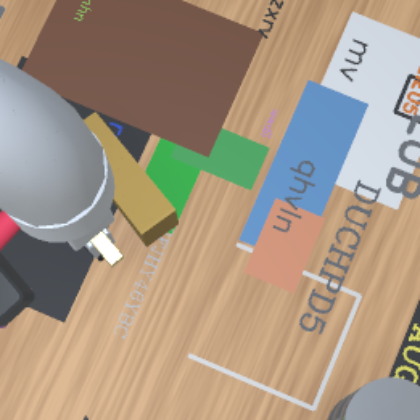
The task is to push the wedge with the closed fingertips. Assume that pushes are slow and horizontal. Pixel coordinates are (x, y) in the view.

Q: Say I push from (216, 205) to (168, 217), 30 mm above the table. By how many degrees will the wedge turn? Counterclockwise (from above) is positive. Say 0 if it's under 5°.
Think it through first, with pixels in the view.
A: In the view, it goes mostly left.
The center of mass is at (131, 190). Projected to the push's height, it's at (129, 185).
The push's line passes below the center of mass.
Pushing left, below the center of mass, turns it clockwise.
Answer: -12
